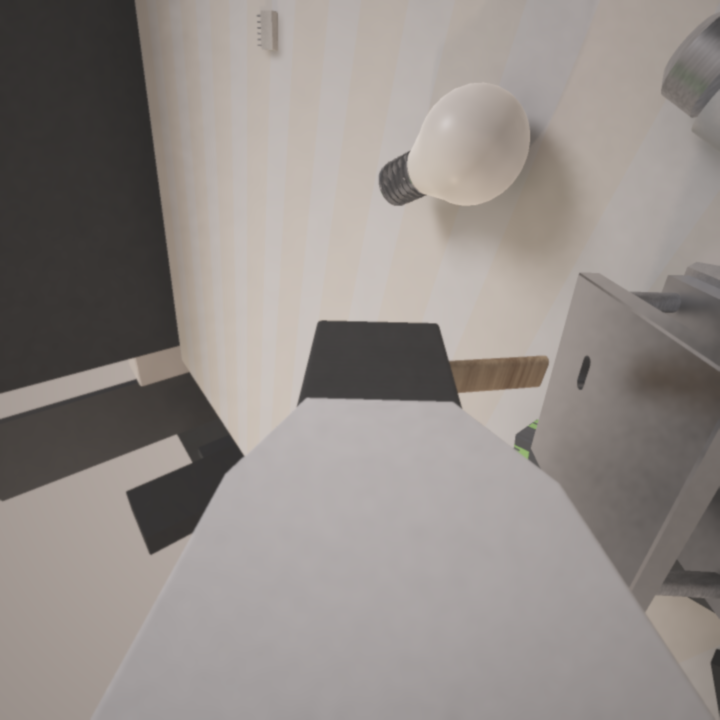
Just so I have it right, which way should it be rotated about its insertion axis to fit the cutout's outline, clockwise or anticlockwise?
Anticlockwise
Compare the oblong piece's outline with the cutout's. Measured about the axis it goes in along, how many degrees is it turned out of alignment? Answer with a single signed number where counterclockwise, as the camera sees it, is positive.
-5 degrees
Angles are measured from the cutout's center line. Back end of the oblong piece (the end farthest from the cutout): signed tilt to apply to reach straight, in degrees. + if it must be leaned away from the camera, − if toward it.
15°
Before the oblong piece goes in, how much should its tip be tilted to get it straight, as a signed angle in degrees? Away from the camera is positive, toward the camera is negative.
-15°
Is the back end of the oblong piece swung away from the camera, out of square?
No
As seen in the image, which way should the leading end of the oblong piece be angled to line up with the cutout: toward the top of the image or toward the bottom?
bottom
